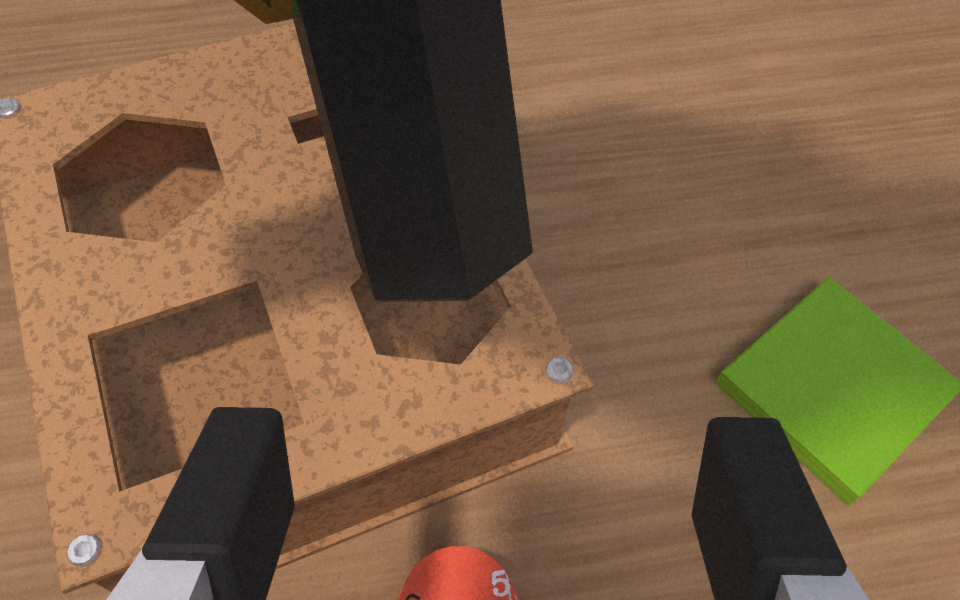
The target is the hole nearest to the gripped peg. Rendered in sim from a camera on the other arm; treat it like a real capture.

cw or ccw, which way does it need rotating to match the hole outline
ccw

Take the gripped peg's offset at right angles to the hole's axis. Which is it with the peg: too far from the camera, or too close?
Too close to the camera, 9.2 mm.

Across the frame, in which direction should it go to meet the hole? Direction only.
left

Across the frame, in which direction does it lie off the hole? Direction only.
right

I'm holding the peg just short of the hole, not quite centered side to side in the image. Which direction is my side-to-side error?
Rightward.

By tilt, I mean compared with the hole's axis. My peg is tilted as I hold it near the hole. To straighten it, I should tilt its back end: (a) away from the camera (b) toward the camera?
b

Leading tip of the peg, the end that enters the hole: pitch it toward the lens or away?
Away

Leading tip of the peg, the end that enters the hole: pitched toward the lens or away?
Toward the lens

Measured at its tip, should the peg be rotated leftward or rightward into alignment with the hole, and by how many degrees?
Leftward, 8°

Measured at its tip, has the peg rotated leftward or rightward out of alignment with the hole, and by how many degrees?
Rightward, 8°
